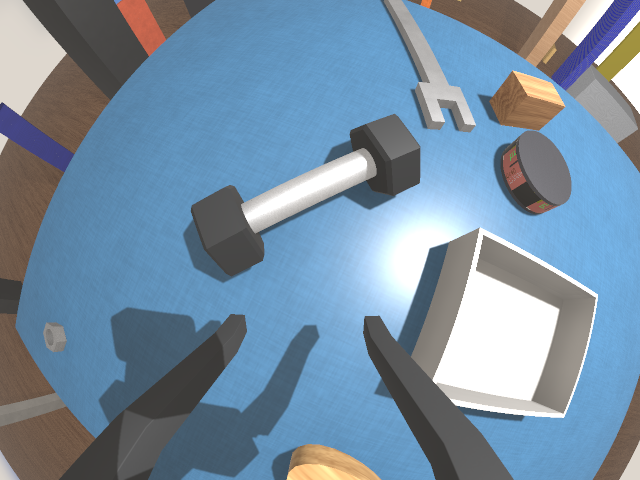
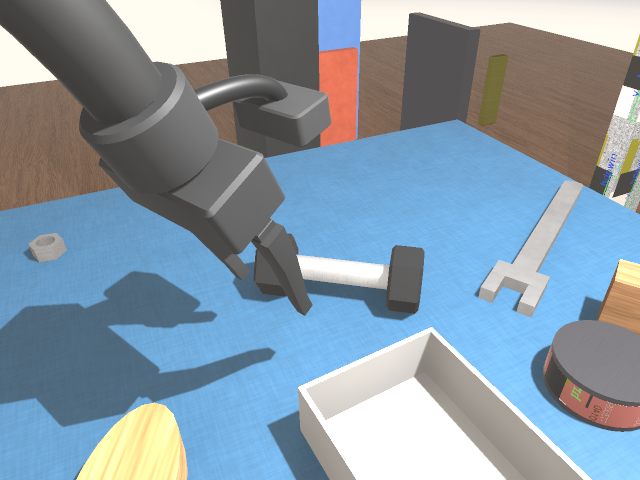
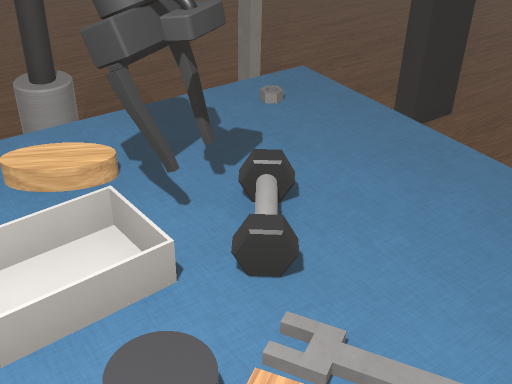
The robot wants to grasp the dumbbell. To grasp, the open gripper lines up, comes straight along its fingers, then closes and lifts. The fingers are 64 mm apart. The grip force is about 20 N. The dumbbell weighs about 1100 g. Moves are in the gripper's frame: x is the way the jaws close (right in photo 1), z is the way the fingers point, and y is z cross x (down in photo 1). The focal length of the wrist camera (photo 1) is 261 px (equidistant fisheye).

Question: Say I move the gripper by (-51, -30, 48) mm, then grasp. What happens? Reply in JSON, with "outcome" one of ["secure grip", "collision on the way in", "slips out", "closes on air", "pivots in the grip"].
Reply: {"outcome": "slips out"}

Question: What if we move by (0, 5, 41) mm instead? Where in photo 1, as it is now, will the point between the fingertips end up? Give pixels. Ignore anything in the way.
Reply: (308, 300)

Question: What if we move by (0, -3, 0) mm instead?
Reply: (303, 320)
